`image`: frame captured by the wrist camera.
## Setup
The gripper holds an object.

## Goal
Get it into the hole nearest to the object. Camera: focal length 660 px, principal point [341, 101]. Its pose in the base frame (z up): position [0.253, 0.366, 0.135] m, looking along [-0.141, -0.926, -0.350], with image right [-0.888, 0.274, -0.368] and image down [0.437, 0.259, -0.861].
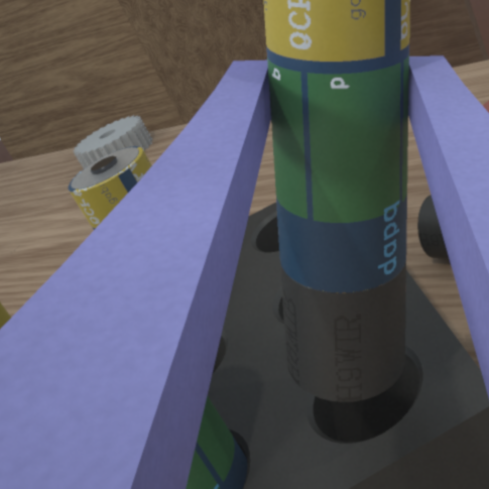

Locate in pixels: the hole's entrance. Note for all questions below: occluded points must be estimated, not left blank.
[363, 387]
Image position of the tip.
[345, 358]
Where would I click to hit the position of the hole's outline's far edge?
[346, 353]
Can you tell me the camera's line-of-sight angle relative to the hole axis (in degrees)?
48
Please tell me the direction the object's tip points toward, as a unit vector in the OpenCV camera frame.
[0.02, 0.94, 0.35]
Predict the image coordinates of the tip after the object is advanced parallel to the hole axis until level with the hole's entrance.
[369, 405]
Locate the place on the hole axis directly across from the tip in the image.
[340, 341]
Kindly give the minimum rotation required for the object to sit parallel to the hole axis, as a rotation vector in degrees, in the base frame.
[4, 20, 0]
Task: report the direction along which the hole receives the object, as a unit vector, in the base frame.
[0.00, 0.00, -1.00]
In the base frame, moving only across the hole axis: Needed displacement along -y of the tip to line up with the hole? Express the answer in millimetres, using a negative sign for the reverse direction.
5
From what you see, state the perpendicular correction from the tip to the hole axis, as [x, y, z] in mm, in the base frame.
[-0.3, -4.7, 0.0]
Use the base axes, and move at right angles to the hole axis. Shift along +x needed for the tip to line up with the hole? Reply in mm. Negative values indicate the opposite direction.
0
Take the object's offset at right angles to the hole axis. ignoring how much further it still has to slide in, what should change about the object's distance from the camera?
make it farther
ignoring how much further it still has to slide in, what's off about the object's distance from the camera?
it's too close
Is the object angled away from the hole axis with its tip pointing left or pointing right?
Left
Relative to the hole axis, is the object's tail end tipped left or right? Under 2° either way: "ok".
Right
